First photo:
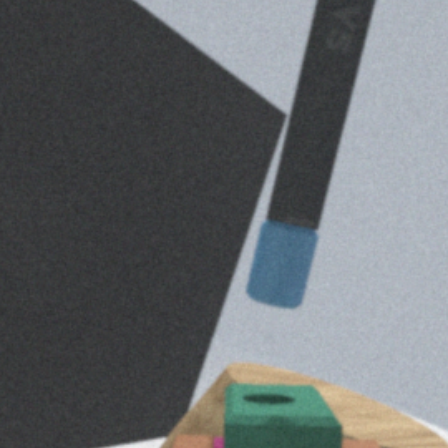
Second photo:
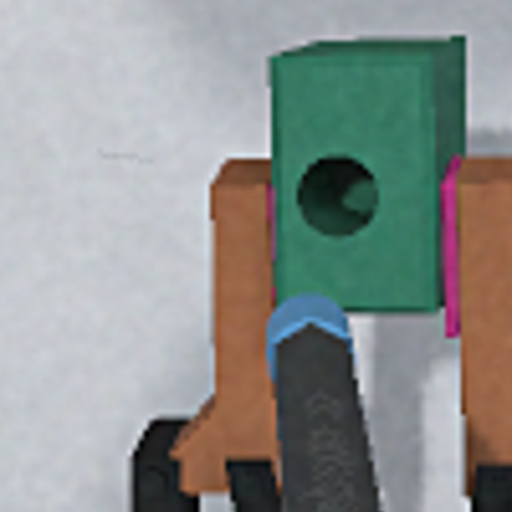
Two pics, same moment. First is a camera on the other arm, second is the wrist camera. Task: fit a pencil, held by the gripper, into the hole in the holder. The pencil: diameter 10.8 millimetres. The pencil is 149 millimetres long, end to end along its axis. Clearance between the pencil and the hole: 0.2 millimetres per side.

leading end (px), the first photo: (272, 302)
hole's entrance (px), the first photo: (268, 398)
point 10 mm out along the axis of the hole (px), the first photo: (269, 352)
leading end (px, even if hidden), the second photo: (307, 332)
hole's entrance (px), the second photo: (337, 196)
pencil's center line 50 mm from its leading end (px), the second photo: (323, 455)
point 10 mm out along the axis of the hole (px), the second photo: (325, 205)
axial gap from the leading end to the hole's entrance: 21.5 mm
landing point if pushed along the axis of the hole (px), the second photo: (333, 304)
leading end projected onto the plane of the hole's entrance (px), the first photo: (269, 414)
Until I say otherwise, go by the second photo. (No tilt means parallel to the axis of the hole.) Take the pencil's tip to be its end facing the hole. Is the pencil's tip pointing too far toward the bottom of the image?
No
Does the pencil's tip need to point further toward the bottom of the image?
Yes
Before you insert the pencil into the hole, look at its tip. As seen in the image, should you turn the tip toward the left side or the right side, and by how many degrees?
The right side, 12 degrees
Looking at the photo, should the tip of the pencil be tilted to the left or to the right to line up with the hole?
To the right.
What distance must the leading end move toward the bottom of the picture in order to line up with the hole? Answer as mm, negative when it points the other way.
-15.1
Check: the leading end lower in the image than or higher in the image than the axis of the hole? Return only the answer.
lower
